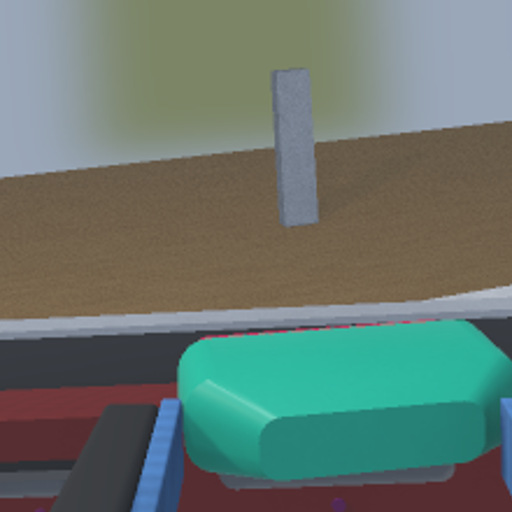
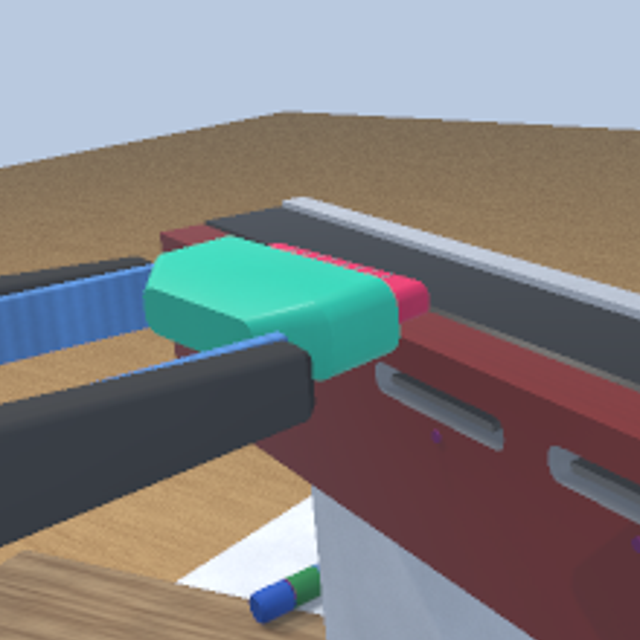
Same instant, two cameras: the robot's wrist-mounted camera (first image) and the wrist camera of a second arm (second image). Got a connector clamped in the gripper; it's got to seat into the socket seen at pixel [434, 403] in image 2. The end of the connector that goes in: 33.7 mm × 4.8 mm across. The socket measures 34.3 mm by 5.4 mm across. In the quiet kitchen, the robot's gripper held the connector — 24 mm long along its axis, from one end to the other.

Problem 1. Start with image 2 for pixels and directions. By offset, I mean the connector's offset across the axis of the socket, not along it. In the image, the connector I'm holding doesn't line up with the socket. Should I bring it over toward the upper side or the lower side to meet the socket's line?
lower
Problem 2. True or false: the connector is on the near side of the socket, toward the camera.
True
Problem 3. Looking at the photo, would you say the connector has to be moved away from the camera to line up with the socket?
Yes
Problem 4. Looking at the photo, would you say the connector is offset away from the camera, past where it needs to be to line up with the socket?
No
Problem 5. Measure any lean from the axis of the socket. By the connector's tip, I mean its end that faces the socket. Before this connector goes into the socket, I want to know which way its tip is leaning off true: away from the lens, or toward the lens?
Away from the lens
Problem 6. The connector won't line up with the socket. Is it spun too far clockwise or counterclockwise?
It's spun 2.1° too far clockwise.
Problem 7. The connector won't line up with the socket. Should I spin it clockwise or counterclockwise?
Spin it 2.1° counterclockwise.
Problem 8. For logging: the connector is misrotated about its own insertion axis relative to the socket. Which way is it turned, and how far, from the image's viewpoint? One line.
clockwise 2.1 degrees
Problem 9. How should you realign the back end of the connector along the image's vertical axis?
Tilt it up
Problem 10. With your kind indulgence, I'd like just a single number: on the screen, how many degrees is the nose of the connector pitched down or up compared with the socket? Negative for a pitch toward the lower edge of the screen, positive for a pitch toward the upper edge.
+4.5°
